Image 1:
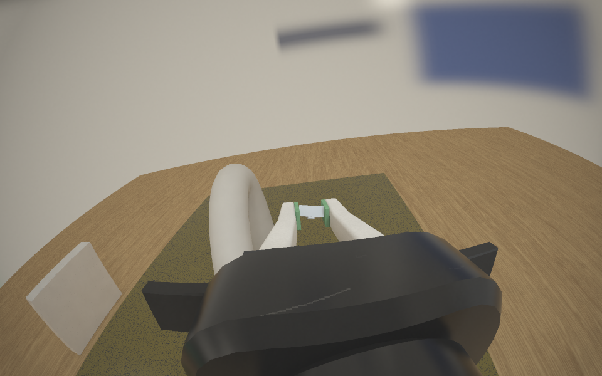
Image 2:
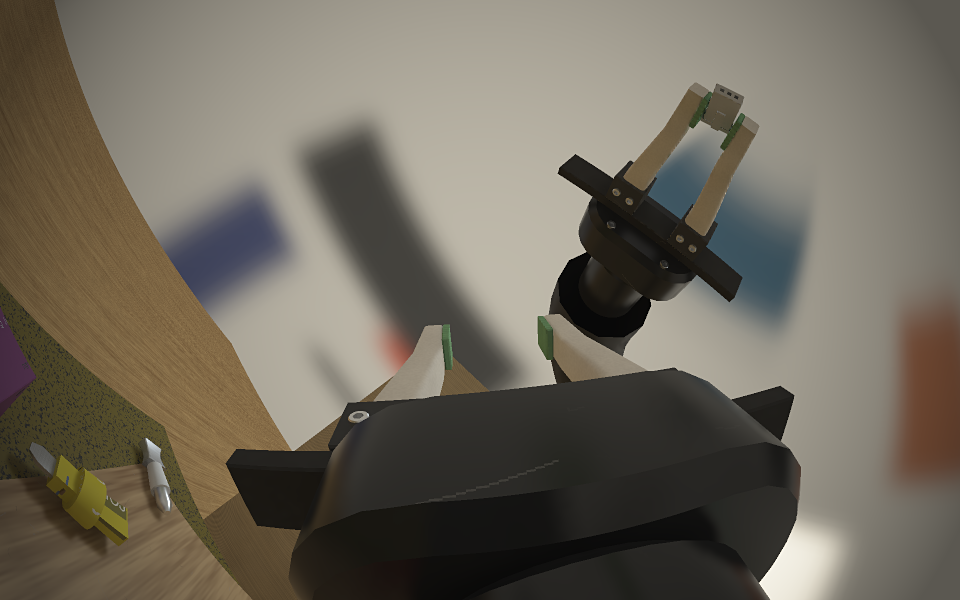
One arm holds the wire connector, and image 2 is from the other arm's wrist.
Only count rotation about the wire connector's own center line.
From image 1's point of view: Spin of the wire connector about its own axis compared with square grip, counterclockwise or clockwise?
clockwise
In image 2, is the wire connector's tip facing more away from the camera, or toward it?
toward
